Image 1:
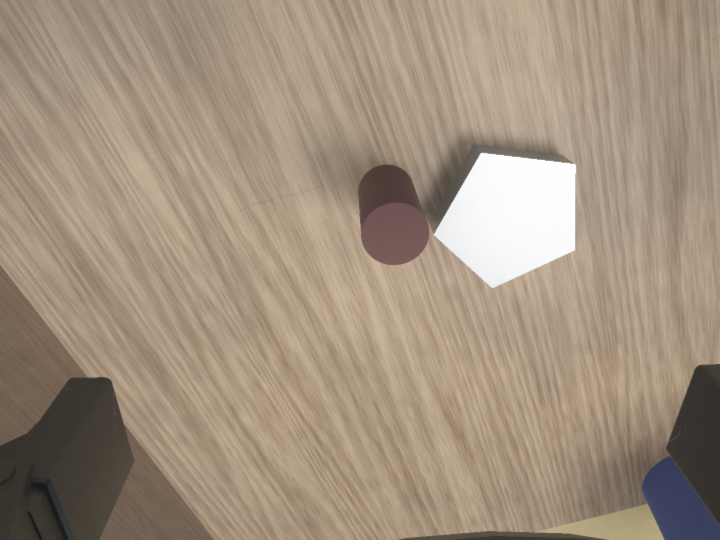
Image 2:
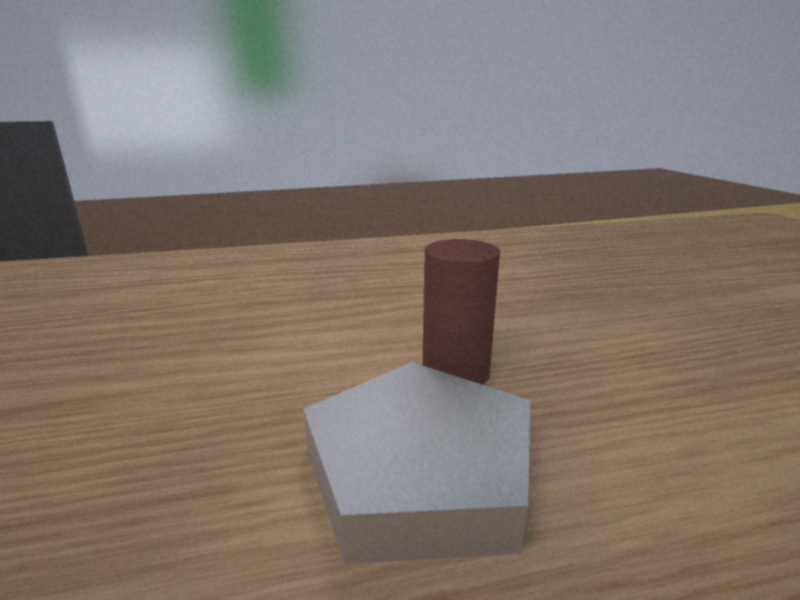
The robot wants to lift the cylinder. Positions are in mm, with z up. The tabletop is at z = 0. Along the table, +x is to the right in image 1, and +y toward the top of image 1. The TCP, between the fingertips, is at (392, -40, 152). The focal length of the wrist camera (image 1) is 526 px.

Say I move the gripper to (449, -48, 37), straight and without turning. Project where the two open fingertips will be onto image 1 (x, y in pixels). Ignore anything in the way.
(388, 220) and (652, 216)

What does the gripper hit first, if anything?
The cylinder

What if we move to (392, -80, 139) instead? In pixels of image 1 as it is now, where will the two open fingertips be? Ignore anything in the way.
(179, 506) and (602, 495)

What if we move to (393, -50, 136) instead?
(168, 404) and (630, 394)
